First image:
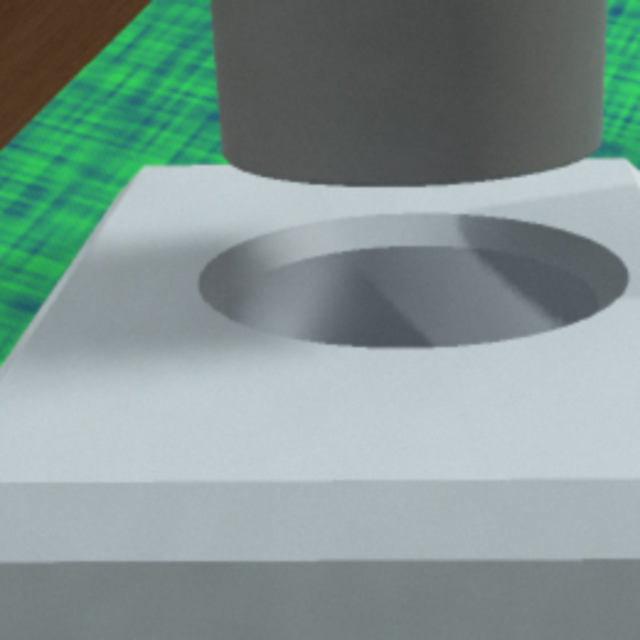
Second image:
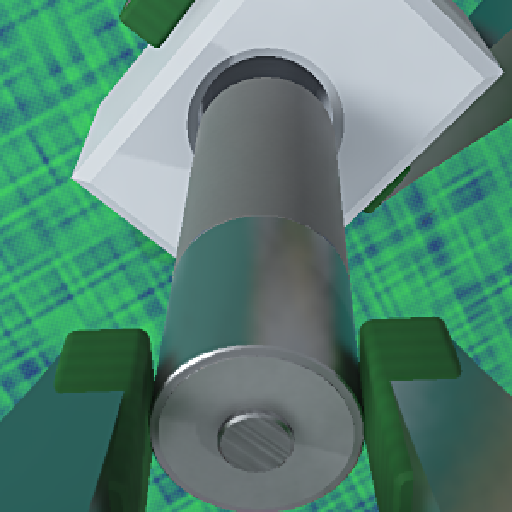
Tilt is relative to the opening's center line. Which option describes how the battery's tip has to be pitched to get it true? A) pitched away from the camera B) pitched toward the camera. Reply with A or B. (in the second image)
A

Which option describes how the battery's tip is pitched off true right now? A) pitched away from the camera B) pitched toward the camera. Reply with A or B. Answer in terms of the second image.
B
